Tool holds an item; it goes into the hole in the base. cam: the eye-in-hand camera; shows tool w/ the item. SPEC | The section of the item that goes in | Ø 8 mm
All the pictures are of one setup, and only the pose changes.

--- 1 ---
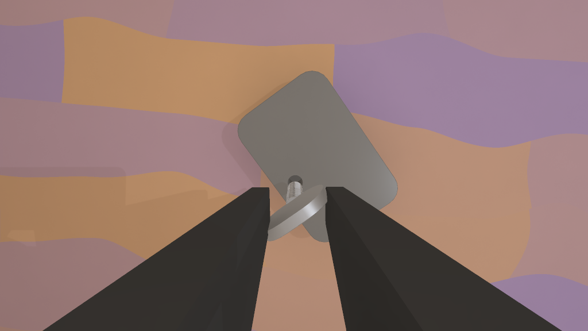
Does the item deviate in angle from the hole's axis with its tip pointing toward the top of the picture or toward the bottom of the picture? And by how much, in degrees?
0°
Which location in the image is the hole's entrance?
[295, 182]
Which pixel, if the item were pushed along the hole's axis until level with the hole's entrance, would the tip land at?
[295, 182]
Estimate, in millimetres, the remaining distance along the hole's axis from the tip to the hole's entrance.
Can't tell exactly from nearly end-on: about 9 to 29 mm. A side view would help.

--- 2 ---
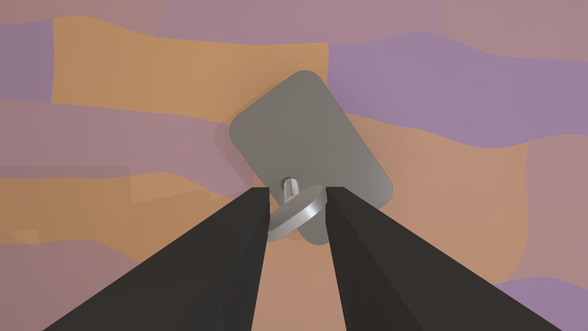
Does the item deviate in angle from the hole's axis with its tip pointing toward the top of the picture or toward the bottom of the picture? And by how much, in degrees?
2° up
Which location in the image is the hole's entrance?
[288, 184]
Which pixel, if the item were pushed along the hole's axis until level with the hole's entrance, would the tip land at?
[291, 181]
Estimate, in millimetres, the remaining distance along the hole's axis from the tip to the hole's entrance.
Can't tell exactly from nearly end-on: about 5 to 25 mm. A side view would help.

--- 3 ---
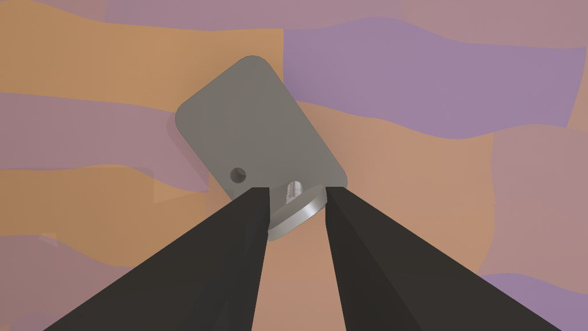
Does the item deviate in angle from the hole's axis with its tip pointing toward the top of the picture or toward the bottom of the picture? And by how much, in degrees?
0°
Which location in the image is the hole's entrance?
[238, 175]
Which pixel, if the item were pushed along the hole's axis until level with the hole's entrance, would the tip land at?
[295, 186]
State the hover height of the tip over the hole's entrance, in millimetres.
2.9

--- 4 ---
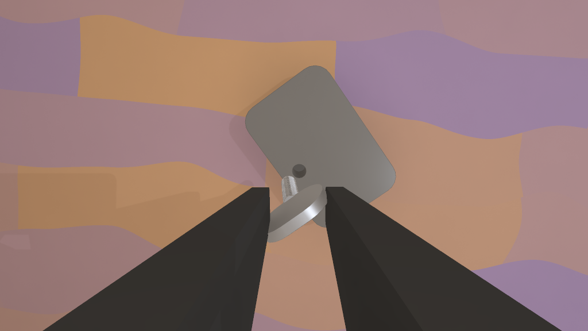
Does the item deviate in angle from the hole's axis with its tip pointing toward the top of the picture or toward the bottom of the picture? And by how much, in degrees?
5° up
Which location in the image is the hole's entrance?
[299, 171]
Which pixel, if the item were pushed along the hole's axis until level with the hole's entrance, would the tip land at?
[289, 173]
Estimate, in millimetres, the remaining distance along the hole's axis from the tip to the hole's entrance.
Can't tell exactly from nearly end-on: about 21 to 42 mm. A side view would help.

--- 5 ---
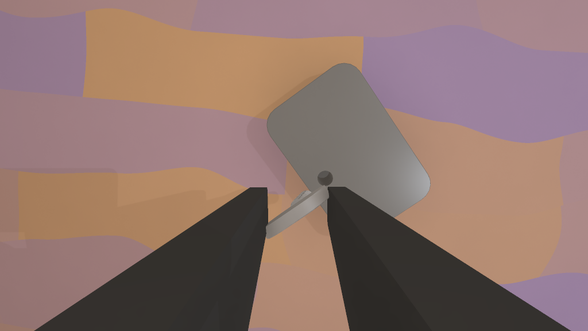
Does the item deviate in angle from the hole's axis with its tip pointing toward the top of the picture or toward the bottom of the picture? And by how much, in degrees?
7° down
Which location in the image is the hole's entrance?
[325, 178]
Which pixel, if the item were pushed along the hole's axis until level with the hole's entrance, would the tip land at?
[306, 192]
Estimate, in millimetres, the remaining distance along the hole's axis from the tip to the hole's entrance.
Can't tell exactly from nearly end-on: about 5 to 25 mm. A side view would help.

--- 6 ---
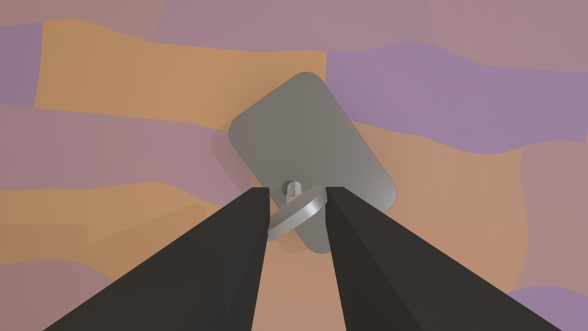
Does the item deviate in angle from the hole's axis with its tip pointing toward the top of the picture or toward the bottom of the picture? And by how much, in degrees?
7° up
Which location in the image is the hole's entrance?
[289, 188]
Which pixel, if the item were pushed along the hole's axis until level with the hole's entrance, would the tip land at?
[294, 187]
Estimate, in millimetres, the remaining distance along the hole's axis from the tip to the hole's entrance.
Can't tell exactly from nearly end-on: about 0 to 16 mm. A side view would help.

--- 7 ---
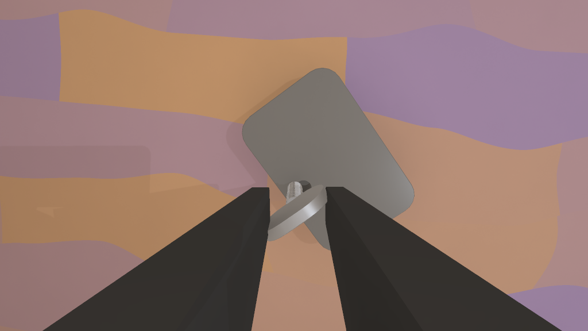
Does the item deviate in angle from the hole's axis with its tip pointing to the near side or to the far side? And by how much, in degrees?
2° to the far side
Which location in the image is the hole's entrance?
[303, 188]
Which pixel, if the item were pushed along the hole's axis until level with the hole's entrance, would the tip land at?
[295, 187]
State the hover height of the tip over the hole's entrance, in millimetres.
1.5

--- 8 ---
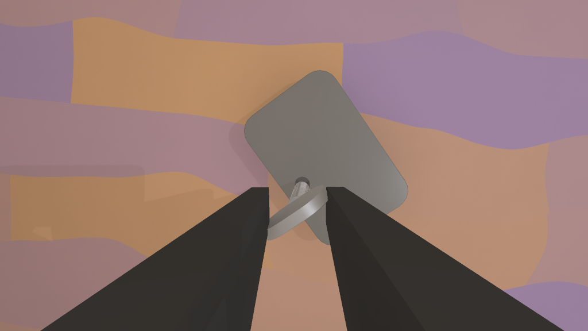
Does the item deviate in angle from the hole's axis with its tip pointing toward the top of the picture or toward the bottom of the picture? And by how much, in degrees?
0°
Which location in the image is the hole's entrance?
[302, 184]
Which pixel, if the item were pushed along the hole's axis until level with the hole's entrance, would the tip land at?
[302, 184]
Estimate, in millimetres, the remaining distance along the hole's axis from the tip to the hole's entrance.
Can't tell exactly from nearly end-on: about 5 to 25 mm. A side view would help.
